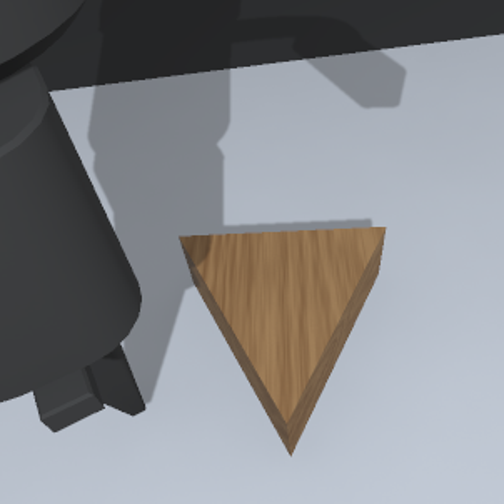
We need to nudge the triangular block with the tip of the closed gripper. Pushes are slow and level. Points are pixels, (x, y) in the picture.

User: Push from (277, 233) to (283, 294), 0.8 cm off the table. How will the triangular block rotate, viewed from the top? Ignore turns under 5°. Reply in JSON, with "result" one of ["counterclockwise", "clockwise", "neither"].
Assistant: {"result": "neither"}
